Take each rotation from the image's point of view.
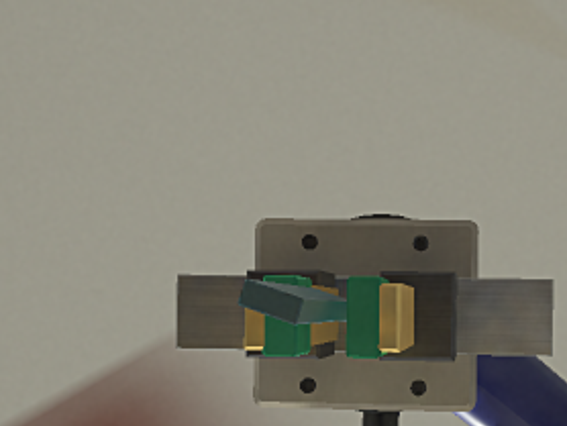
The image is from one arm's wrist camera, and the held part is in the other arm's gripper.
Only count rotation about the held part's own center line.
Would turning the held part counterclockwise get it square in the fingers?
yes
